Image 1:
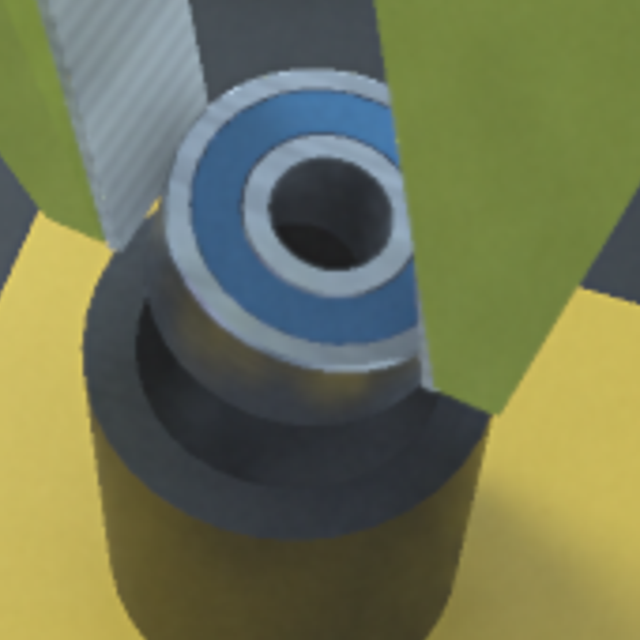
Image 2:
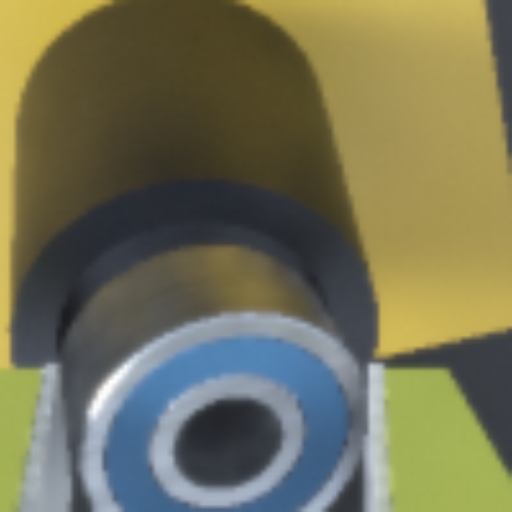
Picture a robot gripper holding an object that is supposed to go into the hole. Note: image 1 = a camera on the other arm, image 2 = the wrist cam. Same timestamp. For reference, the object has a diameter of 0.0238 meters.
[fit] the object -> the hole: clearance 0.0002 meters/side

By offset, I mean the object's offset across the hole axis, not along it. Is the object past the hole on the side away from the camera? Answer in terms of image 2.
No
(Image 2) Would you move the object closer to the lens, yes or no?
No
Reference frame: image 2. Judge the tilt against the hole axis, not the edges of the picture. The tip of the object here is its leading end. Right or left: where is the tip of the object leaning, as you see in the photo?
left
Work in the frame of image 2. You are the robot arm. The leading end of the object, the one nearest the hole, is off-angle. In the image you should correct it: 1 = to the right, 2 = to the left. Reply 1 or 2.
1
